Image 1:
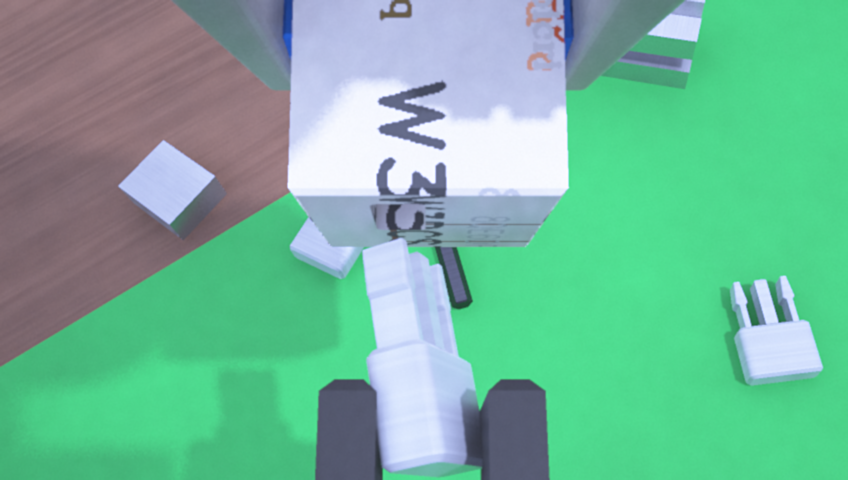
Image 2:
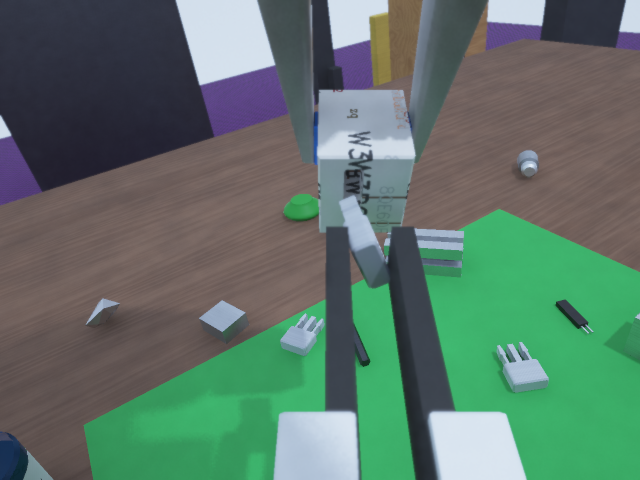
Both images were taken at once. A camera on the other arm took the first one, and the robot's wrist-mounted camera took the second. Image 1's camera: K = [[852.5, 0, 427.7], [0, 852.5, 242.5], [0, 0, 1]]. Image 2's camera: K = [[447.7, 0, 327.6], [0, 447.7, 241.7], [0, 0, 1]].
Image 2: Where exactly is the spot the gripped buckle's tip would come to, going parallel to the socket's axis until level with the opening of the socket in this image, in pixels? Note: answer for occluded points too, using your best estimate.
[353, 205]
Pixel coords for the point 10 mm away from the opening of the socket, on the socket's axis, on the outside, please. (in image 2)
[354, 205]
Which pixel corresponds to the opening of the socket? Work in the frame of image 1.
[399, 218]
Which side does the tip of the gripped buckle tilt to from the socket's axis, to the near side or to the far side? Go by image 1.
far side
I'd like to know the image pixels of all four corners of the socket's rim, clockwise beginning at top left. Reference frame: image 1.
[368, 204], [425, 204], [425, 230], [377, 230]
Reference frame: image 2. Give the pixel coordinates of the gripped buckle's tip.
[353, 213]
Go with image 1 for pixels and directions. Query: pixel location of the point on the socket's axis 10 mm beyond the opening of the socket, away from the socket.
[399, 281]
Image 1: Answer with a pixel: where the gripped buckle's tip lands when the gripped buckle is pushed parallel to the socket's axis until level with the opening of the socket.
[403, 229]
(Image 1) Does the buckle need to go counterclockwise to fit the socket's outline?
No
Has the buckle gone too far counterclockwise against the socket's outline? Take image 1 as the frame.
Yes
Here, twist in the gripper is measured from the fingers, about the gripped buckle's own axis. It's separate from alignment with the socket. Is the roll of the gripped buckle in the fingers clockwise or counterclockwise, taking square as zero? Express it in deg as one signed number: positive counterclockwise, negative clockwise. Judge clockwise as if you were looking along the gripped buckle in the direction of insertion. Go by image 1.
21.9
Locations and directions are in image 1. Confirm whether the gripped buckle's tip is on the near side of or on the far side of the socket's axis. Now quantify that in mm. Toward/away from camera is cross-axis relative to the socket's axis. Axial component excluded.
10.4 mm to the far side
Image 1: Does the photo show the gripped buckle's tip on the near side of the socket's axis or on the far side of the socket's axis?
far side
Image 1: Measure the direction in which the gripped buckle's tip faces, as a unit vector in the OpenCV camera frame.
[-0.17, -0.92, 0.35]
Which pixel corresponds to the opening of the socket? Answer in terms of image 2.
[353, 188]
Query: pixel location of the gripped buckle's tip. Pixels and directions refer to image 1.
[403, 259]
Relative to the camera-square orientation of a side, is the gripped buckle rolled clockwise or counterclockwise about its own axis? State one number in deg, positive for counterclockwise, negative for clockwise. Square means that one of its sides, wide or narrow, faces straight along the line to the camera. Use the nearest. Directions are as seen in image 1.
20.1
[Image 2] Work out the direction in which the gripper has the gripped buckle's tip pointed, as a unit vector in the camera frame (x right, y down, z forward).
[-0.17, -0.62, 0.76]
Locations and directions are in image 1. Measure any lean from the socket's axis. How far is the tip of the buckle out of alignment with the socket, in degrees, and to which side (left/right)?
9.3 degrees, left
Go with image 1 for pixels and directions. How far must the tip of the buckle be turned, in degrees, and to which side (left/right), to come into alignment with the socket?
9.3 degrees, right
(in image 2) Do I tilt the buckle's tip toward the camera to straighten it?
Yes.
